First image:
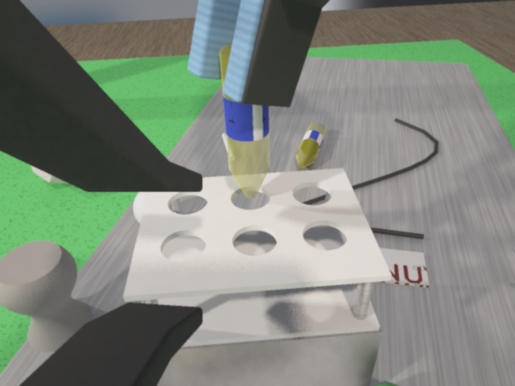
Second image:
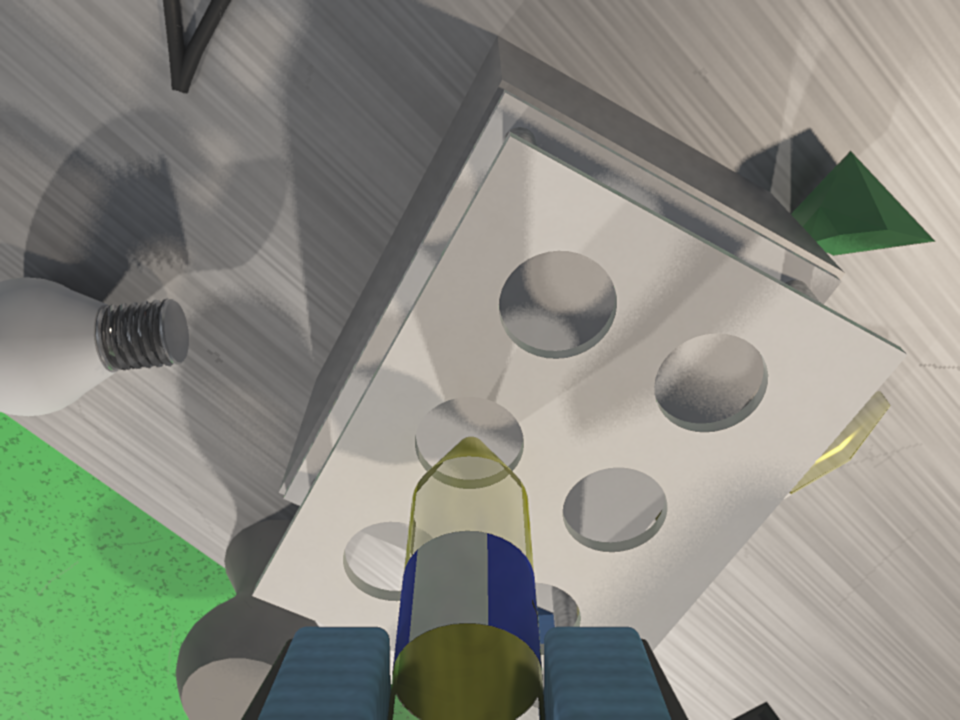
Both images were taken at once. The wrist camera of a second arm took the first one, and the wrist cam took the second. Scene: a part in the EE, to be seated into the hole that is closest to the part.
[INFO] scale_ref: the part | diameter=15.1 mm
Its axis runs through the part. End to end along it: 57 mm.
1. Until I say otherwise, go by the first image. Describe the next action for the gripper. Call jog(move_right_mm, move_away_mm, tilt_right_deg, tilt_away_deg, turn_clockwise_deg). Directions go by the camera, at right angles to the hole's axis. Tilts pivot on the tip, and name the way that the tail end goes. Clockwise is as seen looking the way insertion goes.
jog(-0.2, 0.2, 0, 0, 0)
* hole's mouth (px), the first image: x=250, y=197
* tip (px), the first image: x=250, y=195
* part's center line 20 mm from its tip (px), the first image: x=248, y=151
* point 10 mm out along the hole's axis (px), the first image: x=249, y=176
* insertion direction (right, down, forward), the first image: [0.03, 0.81, 0.59]
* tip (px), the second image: x=471, y=447
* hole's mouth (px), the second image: x=469, y=444
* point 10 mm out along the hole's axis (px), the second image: x=468, y=485
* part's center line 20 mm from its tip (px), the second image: x=469, y=537
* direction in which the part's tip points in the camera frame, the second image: [0.00, -0.46, 0.89]
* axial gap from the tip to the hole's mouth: 1.0 mm
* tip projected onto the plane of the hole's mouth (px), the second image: x=471, y=443
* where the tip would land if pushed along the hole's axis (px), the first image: x=250, y=197
